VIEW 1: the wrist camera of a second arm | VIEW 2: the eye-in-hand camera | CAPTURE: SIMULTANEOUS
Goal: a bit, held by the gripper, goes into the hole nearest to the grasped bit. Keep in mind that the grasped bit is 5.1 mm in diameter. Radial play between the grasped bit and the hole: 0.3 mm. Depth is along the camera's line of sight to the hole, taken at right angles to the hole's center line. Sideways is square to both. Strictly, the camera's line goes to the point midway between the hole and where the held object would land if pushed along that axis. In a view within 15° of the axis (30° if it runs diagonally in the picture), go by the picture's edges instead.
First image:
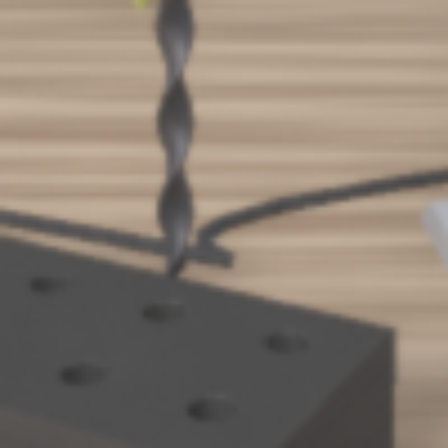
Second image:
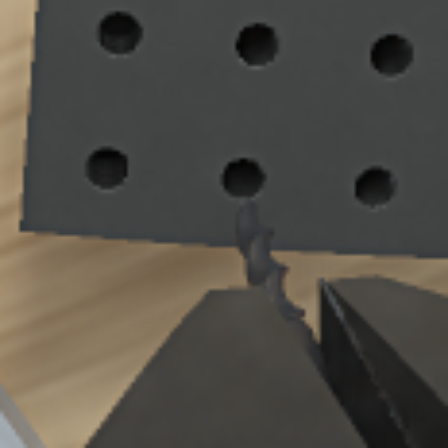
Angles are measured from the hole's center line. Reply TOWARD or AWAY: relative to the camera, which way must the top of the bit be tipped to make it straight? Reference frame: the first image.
TOWARD
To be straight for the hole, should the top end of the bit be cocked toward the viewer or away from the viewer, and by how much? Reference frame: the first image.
Toward the viewer, 1.9°
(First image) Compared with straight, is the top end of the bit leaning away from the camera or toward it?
Away
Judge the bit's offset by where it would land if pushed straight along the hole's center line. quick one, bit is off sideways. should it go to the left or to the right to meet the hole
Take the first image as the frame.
to the left
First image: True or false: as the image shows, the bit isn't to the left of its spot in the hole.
True
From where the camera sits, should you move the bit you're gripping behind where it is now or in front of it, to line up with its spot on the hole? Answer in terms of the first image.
In front
